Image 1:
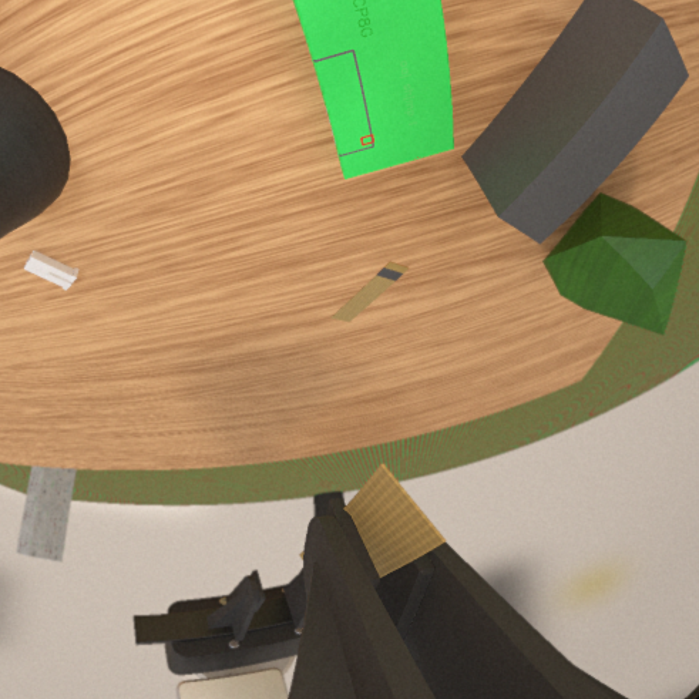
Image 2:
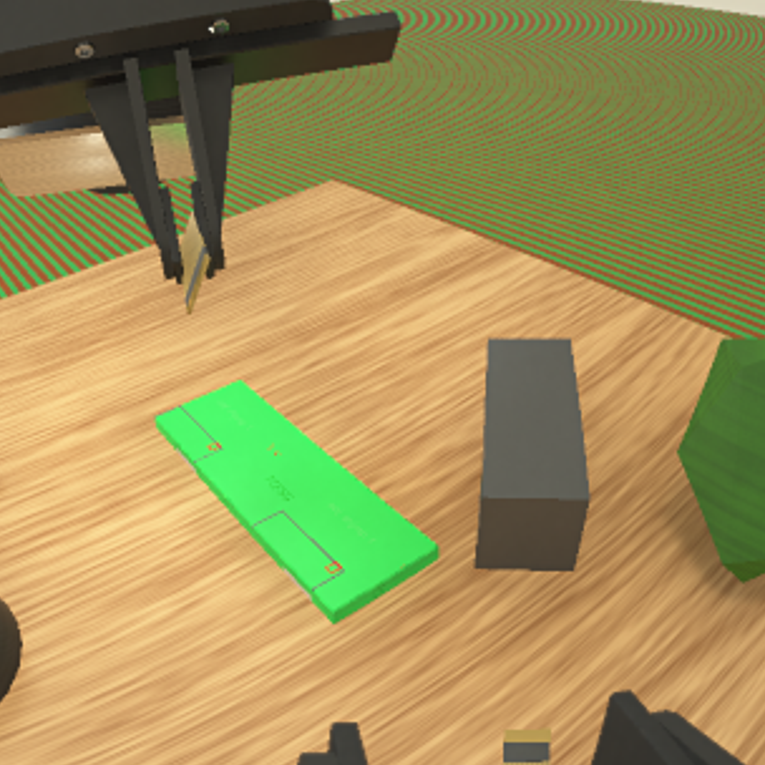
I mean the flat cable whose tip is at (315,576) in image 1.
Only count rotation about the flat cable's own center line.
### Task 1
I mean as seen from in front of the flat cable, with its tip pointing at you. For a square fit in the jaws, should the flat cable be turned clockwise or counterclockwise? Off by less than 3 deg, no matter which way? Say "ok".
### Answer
counterclockwise
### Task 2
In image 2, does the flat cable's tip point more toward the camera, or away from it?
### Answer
toward
